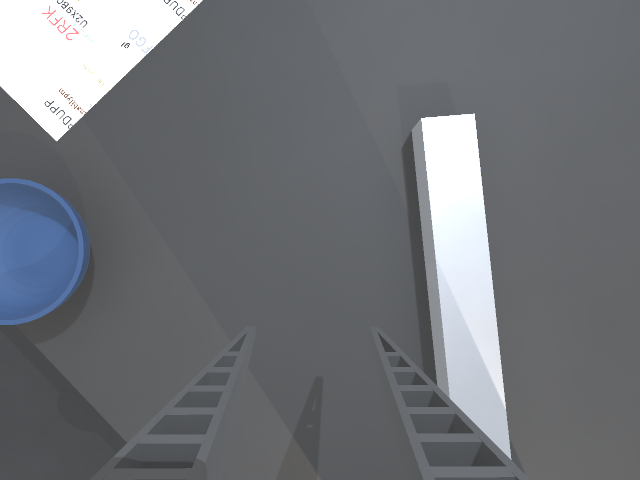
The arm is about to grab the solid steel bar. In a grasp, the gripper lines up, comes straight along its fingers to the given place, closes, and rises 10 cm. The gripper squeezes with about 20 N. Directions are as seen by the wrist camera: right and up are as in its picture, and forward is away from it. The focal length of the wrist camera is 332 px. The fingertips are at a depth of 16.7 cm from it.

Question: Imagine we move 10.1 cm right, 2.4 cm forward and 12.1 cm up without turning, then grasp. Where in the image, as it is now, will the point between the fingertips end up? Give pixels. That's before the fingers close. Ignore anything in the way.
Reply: (488, 108)

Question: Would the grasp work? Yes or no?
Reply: No
